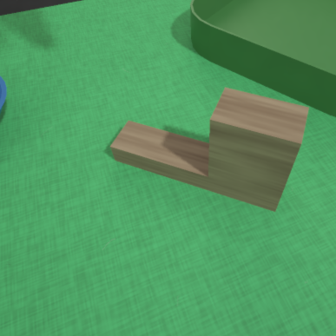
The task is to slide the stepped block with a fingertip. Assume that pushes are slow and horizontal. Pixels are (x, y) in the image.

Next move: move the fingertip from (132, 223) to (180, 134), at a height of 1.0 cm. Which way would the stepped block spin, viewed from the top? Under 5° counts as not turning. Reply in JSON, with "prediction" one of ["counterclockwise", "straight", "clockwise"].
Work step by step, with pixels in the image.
In the image, it goes mostly up.
The center of mass is at (226, 154). Projected to the push's height, it's at (224, 169).
The push's line passes left of the center of mass.
Pushing up, left of the center of mass, turns it clockwise.
Answer: {"prediction": "clockwise"}
